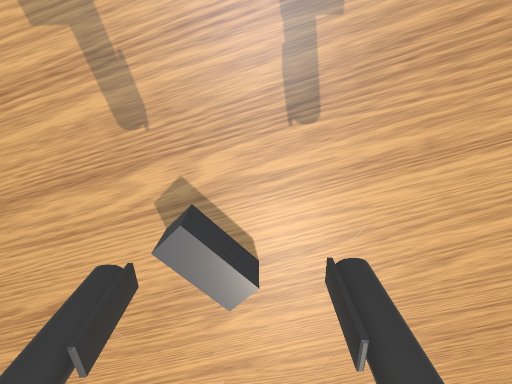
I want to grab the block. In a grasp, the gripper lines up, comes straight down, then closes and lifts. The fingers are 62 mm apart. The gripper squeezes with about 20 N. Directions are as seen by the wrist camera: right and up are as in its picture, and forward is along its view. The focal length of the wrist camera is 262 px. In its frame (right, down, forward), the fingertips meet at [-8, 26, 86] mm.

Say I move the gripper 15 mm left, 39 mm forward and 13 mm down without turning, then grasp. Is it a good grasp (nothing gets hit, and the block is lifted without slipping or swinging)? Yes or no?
No

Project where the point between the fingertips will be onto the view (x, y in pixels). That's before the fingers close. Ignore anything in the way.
[207, 273]
